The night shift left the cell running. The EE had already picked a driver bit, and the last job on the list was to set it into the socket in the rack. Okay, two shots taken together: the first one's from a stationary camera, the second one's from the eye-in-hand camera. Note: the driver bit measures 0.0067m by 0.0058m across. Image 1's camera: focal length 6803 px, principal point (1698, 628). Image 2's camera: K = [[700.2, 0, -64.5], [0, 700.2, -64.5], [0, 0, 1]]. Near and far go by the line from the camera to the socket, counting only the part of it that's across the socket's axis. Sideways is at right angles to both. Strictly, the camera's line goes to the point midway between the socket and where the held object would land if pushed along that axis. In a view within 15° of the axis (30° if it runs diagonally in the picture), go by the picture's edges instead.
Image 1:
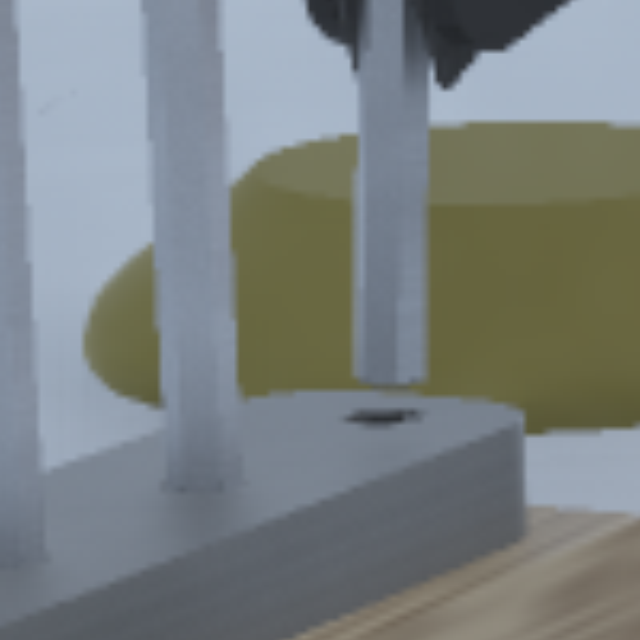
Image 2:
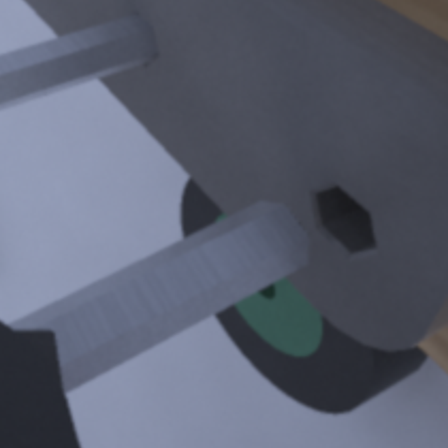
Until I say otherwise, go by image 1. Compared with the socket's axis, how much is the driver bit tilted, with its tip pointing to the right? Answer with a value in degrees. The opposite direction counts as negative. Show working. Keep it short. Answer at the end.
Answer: Tip at (389, 380)
30 mm back along its center line: (393, 62)
If it were straight, that would be at (375, 60)
The difference has a component of 18.0 px to the right
At about 11.1 px/mm, that's 18.0 / 11.1 = 1.6 mm
Its tail end leans asin(1.6 / 30) = 3° that way, so its tip points to the left
Answer: -3

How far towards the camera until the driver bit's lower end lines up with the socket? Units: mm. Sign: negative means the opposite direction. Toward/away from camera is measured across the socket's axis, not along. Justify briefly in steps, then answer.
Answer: Image 1: tip at (389, 380), socket at (385, 416)
Image 2: tip at (287, 229), socket at (342, 221)
Let g be the gap along the axis, d the offset away from image 1's camera, and s the offset to the right in image 1
s ≈ 0.5 mm
In image 1 it looks 3.3 mm out along the axis: 0.98 g + 0.2 d = 3.3
In image 2 it looks 4.9 mm out along the axis: 0.77 g - 0.52 d + 0.37 s = 4.9
Solving: g = 4.0 mm, d = -3.1 mm
Answer: -3.1

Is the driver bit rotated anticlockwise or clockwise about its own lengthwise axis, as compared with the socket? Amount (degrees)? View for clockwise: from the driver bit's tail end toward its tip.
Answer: clockwise, 17°

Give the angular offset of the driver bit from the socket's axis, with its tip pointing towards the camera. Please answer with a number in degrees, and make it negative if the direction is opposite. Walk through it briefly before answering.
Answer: If it were straight, the driver bit would be seen about 79° from end-on
It's seen about 77° from end-on
Its tail end leans 79 - 77 = 2° nearer to the camera, so its tip points further from the camera
Answer: -2

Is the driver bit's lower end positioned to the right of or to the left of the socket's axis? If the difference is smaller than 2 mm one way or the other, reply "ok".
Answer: ok

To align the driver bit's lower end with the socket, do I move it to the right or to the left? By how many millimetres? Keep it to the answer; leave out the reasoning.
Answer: left, 0.5 mm
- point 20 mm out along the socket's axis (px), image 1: (376, 205)
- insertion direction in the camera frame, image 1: [0.00, 0.97, 0.24]
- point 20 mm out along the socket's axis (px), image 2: (178, 299)
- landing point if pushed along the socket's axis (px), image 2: (316, 216)
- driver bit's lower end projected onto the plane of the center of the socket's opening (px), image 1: (390, 423)

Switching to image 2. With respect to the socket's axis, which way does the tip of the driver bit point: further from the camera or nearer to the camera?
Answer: nearer

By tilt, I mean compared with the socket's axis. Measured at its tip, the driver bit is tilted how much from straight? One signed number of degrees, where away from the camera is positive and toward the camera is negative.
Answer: -3°
